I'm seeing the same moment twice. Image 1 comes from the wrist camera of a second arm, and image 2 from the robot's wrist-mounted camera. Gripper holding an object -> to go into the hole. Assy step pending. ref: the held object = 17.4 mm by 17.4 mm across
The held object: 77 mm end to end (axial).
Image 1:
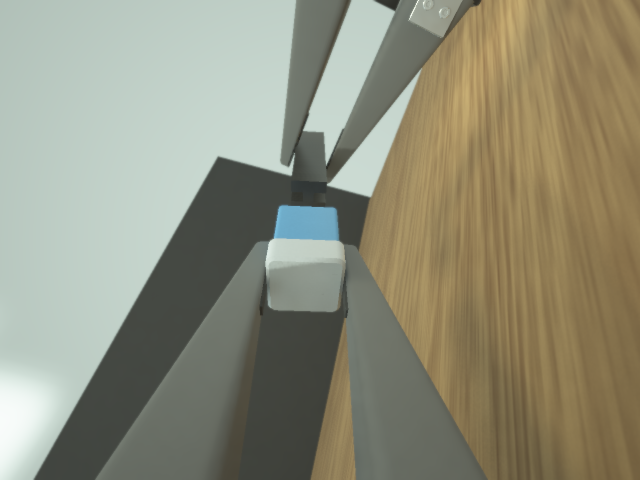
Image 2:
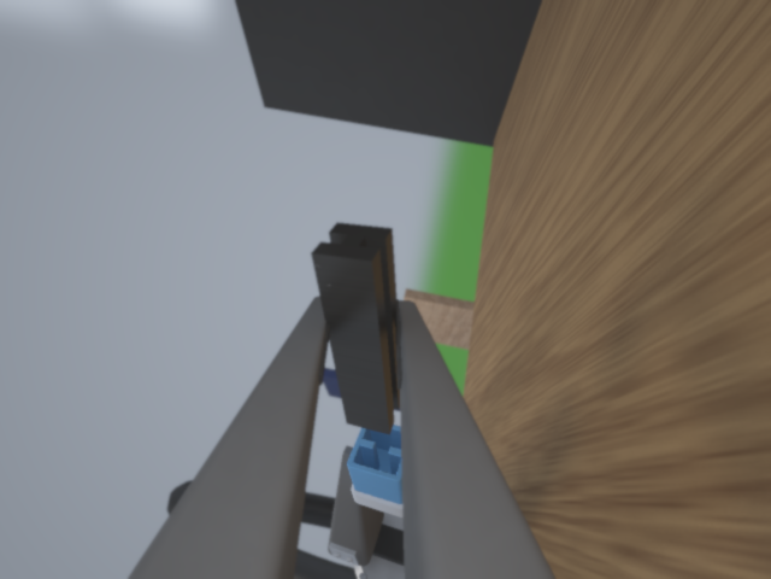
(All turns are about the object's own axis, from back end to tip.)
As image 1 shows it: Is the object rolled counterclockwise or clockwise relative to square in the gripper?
counterclockwise
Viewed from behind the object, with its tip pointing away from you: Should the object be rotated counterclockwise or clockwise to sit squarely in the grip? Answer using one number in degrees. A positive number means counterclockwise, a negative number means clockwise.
19
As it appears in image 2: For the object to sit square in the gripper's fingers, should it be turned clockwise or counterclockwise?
counterclockwise
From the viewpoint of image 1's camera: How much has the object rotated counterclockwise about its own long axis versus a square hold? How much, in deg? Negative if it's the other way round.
19
